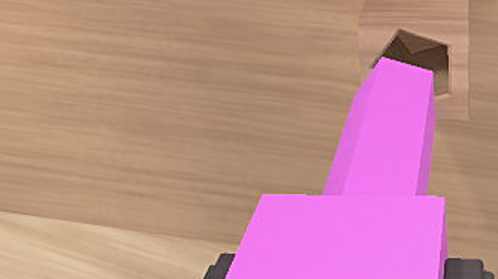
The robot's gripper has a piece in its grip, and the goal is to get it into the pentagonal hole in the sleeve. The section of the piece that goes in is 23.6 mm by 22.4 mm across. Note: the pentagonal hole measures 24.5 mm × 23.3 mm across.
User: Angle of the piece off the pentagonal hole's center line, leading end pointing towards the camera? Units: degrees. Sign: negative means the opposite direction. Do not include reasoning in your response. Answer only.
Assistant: 2
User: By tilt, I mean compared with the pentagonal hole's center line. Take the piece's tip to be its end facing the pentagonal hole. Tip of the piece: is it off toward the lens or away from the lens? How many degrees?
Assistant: Toward the lens, 2°
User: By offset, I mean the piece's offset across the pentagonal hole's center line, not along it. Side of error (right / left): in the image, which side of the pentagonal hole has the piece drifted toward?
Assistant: Left
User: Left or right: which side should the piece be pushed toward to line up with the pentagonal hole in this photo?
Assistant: right
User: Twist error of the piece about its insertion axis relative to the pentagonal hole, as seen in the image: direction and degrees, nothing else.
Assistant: counterclockwise 2°
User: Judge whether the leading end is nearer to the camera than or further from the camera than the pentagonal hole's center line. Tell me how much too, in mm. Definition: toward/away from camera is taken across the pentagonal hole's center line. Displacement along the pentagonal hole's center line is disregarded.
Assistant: 0.6 mm nearer
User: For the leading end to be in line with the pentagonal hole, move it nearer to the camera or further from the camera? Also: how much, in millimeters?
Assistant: 0.6 mm further
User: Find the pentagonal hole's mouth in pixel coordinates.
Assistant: (413, 70)
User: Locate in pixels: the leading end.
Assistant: (398, 95)
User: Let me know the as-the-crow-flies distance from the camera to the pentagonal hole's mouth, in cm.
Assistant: 24.5 cm
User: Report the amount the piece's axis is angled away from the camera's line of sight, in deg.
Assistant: 29
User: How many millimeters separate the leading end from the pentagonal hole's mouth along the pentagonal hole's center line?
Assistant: 19.4 mm
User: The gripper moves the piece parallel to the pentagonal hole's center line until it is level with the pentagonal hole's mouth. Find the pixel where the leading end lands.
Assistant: (404, 66)
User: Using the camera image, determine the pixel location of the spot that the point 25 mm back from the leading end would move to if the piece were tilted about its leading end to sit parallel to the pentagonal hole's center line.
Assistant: (389, 140)
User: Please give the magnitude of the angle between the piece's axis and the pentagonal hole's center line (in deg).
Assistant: 2
